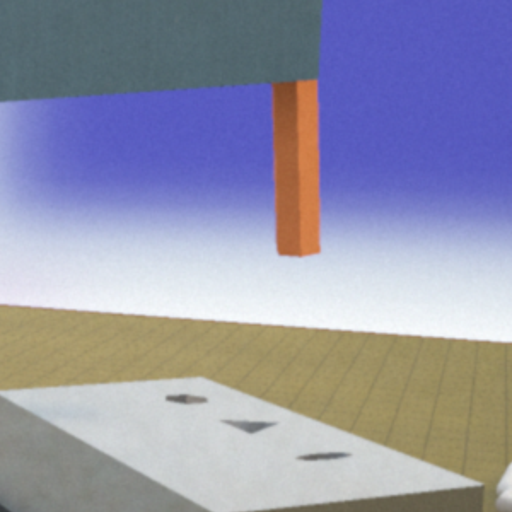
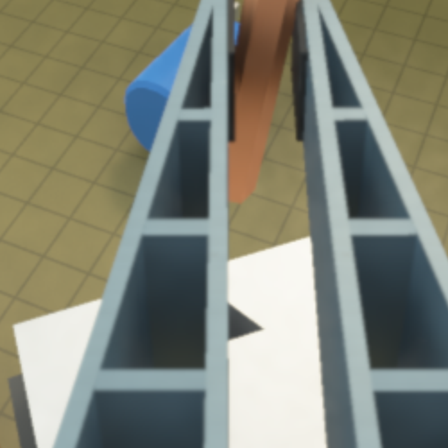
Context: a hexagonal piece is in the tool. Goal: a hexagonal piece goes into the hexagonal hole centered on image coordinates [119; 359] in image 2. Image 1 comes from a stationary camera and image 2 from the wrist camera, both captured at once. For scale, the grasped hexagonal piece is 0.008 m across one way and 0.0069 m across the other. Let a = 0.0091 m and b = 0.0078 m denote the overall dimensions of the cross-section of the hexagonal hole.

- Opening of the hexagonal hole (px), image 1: (186, 399)
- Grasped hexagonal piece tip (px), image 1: (298, 251)
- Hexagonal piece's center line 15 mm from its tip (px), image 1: (296, 164)
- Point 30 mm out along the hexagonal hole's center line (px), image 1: (192, 239)
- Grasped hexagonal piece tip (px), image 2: (232, 184)
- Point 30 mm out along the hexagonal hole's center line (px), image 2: (106, 253)
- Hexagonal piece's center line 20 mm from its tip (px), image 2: (247, 112)
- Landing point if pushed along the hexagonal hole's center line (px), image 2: (233, 292)
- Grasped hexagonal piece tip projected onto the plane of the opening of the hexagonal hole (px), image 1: (289, 426)

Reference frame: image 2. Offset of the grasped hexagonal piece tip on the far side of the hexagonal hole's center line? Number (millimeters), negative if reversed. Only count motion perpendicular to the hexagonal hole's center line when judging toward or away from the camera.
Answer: 12.1

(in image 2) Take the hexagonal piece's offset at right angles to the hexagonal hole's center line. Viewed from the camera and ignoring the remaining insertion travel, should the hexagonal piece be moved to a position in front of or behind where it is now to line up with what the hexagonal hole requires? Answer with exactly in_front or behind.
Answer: in_front

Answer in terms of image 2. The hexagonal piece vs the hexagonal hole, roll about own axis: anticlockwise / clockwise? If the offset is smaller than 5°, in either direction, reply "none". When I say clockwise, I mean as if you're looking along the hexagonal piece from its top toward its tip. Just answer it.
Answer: none

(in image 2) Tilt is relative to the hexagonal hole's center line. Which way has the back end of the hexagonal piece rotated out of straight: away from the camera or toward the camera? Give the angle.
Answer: Toward the camera, 7°

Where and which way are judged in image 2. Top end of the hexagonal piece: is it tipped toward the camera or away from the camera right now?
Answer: toward

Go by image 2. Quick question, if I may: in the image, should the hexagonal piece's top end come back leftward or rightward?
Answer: It should come back 7° leftward.

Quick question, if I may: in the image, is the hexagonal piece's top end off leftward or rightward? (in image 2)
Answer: It is off 7° rightward.

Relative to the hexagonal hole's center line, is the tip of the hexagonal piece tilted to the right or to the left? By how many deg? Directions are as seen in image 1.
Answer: 4° right

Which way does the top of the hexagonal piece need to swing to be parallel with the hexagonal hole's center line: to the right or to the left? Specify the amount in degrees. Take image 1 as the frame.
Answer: 4° right

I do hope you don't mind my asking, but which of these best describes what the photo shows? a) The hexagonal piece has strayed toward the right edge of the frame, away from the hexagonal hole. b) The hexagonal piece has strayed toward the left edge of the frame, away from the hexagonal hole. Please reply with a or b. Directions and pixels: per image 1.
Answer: a

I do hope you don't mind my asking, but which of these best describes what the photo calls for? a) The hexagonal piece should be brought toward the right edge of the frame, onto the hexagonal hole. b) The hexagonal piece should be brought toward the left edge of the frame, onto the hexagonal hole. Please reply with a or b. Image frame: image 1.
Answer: b
